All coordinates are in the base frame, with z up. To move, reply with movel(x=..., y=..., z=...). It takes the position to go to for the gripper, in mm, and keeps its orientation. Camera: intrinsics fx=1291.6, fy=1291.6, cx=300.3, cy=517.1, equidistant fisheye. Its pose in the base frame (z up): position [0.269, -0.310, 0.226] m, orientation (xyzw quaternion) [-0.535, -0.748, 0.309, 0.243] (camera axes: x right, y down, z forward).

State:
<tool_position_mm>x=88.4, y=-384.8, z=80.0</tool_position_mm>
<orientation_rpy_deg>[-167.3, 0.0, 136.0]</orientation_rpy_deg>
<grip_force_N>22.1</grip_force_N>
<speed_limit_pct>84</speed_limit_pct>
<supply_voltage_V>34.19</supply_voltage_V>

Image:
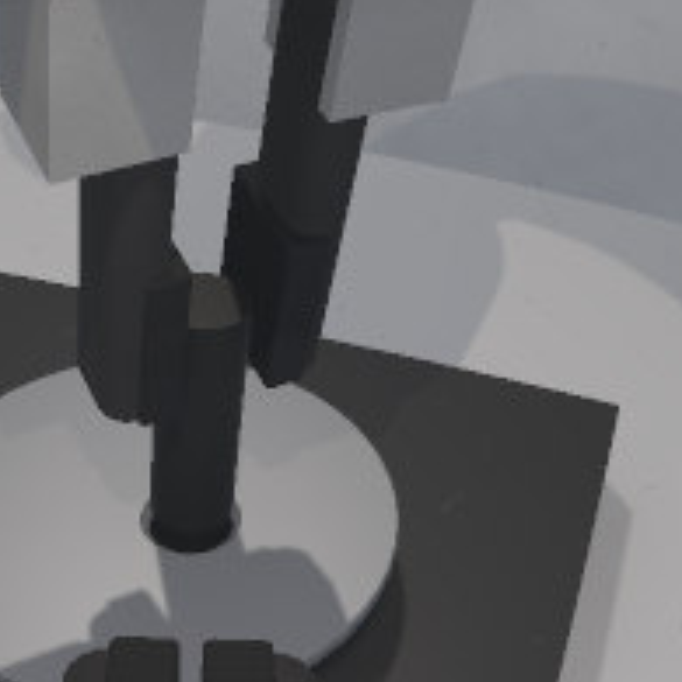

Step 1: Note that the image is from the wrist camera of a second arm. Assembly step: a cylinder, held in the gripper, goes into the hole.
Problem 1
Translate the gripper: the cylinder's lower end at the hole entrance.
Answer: movel(x=89.9, y=-384.5, z=77.1)
